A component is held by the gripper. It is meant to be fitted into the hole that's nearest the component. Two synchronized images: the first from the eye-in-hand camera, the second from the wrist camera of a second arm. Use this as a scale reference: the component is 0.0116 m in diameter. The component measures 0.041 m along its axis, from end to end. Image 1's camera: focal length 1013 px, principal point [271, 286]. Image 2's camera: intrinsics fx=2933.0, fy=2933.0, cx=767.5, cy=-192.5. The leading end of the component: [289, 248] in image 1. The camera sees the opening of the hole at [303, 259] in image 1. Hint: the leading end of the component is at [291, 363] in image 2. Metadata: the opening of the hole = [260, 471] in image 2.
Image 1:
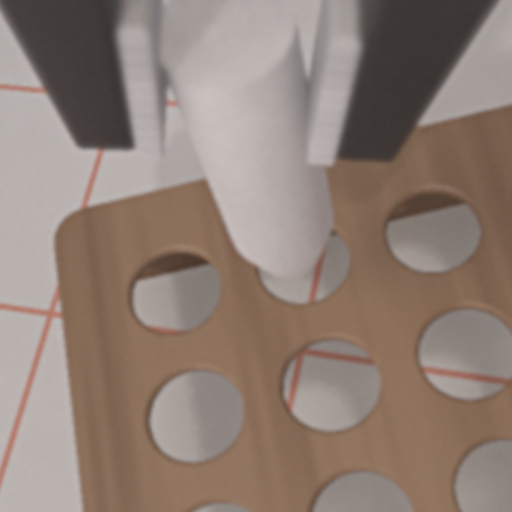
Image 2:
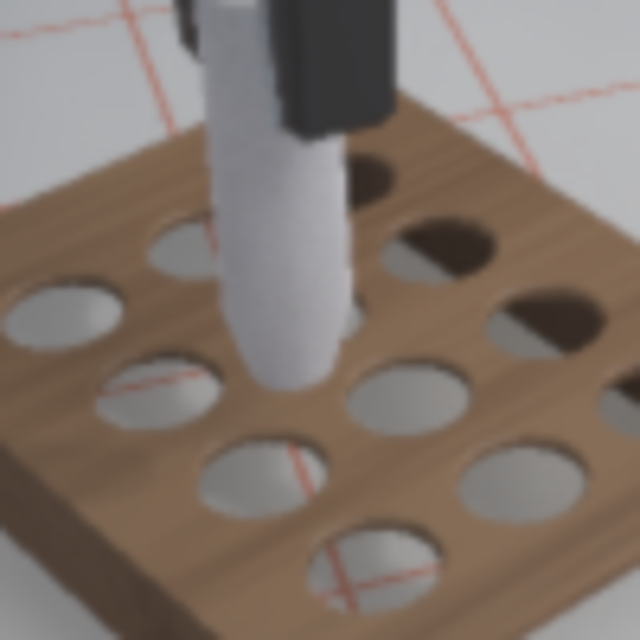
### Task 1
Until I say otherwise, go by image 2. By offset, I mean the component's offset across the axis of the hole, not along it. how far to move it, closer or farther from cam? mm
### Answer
closer, 1.0 mm
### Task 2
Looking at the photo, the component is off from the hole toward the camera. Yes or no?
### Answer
No
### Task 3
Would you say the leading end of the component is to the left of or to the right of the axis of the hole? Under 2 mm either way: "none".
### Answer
Right
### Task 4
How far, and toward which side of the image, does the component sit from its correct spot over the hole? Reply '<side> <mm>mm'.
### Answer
right 3.6mm
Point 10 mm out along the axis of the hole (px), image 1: [293, 223]
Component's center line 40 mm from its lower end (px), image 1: [226, 37]
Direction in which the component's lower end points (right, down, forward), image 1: [0.14, 0.40, 0.91]
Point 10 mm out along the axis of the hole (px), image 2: [253, 384]
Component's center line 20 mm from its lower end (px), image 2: [278, 180]
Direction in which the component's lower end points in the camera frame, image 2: [-0.01, 0.89, 0.45]
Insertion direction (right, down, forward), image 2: [-0.01, 0.89, 0.45]
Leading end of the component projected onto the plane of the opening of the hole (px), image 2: [299, 459]
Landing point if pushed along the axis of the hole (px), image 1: [300, 285]
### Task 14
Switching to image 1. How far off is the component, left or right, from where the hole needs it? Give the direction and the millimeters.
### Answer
1.3 mm left
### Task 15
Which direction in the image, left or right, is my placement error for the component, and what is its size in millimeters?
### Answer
Left, 1.3 mm
